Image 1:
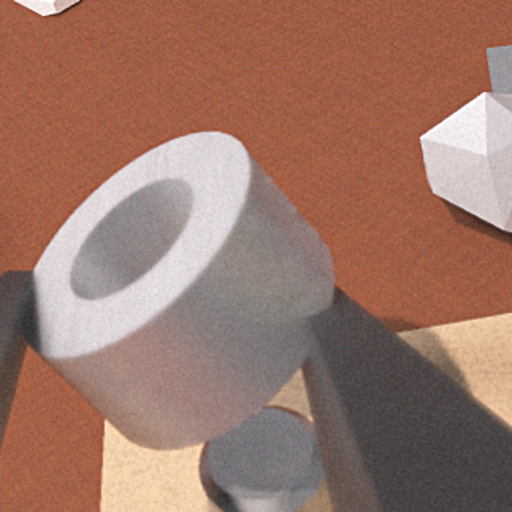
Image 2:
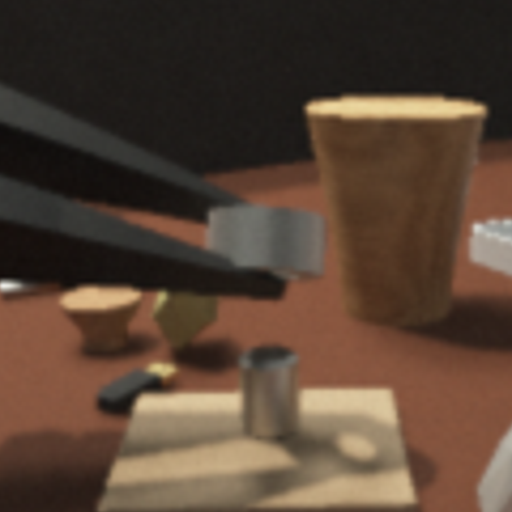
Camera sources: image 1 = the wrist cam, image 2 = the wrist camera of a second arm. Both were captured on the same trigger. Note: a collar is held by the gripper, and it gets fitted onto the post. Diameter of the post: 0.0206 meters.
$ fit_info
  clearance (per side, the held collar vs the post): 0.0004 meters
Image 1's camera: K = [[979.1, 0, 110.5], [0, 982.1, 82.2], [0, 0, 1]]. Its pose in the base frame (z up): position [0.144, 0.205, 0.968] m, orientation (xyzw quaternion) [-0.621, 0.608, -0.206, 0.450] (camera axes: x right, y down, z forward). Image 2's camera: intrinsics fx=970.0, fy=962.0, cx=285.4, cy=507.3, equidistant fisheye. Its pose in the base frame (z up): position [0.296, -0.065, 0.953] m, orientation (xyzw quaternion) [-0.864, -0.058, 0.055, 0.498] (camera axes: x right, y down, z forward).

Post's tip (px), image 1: (259, 452)
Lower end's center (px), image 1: (216, 328)
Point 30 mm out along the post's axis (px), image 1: (213, 319)
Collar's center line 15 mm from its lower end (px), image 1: (151, 259)
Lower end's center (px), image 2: (264, 274)
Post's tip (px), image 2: (268, 353)
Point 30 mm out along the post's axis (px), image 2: (264, 269)
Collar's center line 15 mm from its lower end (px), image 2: (267, 230)
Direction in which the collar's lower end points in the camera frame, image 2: [-0.06, 0.99, 0.14]
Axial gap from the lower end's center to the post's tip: 28.1 mm
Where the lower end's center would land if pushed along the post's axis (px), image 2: (268, 353)
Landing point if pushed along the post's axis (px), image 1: (259, 451)

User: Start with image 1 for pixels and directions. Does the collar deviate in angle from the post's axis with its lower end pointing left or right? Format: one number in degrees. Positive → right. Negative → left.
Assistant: 21

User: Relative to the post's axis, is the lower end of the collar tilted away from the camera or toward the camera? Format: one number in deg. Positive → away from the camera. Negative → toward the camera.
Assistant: -10

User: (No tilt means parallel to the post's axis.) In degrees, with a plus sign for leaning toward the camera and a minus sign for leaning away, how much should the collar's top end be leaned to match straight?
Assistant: +10°

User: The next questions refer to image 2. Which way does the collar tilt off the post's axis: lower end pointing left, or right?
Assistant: Left

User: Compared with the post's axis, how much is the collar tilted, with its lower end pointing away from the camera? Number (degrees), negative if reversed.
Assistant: -22

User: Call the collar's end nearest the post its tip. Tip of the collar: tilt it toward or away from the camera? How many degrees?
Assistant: Away, 22°
